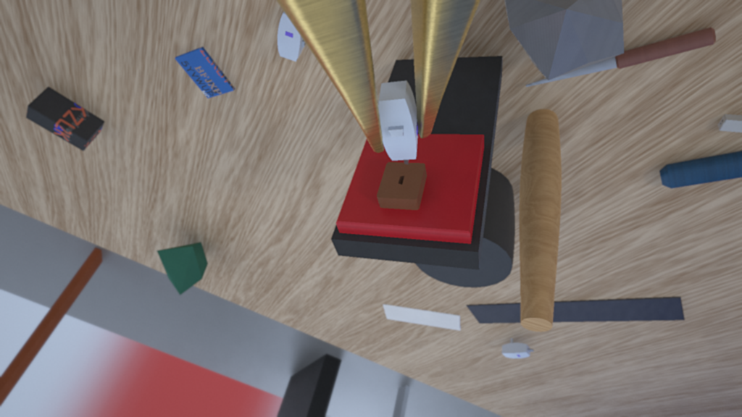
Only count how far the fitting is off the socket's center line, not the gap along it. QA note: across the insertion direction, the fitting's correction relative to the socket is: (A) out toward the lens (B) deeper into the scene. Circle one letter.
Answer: B
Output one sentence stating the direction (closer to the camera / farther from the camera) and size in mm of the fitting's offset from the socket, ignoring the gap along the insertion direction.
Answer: The fitting is 1 mm closer to the camera.
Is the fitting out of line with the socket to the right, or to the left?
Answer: right
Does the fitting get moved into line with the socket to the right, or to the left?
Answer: left
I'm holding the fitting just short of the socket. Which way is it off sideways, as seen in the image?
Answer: Right.
